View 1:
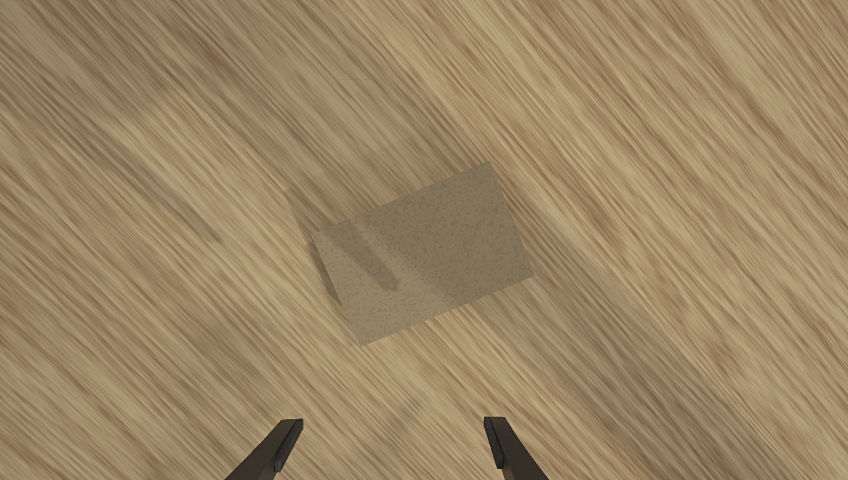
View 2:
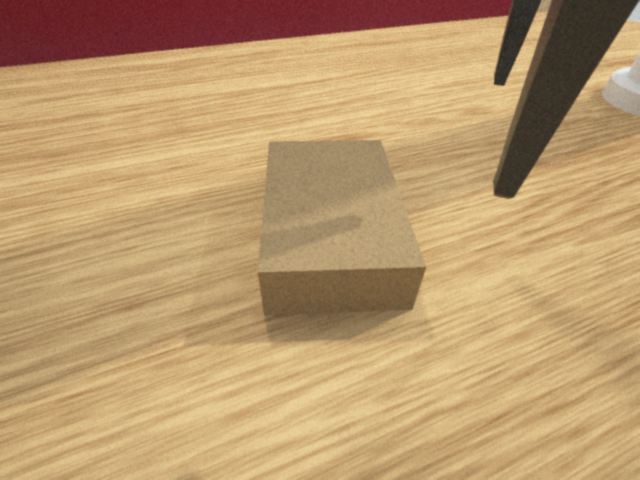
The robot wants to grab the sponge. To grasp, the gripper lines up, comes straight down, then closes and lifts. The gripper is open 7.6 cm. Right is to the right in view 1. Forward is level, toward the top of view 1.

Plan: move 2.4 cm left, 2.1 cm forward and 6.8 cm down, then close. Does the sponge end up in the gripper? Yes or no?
No
